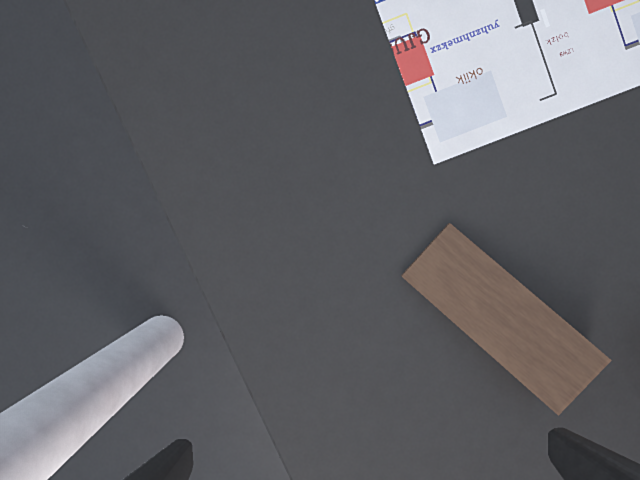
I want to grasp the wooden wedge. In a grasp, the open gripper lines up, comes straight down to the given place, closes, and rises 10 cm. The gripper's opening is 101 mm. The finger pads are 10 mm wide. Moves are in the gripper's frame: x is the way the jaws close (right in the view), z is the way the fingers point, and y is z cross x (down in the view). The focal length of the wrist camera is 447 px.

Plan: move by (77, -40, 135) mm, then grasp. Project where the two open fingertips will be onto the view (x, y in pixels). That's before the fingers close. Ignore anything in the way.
(389, 256) and (565, 249)

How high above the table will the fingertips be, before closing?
6 mm

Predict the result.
It slips out of the fingers as they lift.
